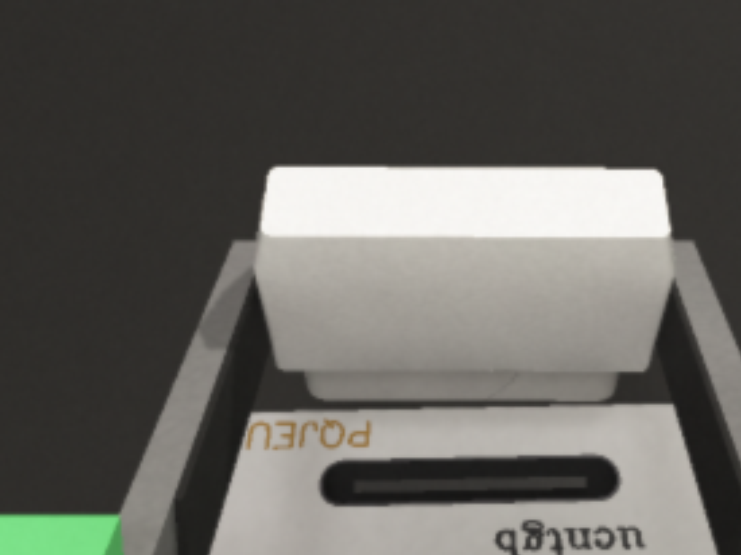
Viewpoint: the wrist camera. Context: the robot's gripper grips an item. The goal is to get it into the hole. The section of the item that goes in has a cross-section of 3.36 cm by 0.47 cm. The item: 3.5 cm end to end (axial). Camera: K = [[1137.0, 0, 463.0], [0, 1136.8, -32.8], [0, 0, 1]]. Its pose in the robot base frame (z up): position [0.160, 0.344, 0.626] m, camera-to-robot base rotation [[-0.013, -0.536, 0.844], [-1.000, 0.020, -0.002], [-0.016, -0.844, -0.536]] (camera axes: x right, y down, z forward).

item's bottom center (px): (461, 380)
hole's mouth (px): (469, 480)
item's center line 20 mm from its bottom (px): (463, 287)
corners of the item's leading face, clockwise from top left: (311, 358), (610, 359), (614, 402), (307, 400)
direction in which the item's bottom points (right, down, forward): [-0.01, 0.70, 0.71]
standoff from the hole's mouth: 16.2 mm
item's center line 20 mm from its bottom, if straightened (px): (458, 249)
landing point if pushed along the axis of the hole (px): (463, 470)
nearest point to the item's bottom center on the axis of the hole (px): (468, 389)
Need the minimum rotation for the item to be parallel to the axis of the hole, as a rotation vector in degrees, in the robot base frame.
[-1, 13, 0]
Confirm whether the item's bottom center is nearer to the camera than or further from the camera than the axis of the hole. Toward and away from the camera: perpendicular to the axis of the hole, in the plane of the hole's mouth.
further
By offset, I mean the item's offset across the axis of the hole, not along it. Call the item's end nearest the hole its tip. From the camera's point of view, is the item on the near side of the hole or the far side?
The far side.
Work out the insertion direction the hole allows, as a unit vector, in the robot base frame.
[0.00, 0.00, -1.00]
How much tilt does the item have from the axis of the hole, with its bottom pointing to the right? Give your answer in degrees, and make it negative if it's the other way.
-1.3
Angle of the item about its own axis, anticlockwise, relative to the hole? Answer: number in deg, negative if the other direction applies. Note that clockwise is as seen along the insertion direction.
-0.7
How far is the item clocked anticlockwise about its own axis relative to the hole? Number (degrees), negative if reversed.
-0.7
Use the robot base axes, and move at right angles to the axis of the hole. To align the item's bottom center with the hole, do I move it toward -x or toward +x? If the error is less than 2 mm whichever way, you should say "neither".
neither
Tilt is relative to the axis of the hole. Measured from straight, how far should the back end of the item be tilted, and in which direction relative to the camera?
13.0°, away from the camera
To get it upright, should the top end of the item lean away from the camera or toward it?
away
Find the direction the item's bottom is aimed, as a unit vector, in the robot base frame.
[0.22, 0.02, -0.97]
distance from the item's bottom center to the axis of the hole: 1.4 mm
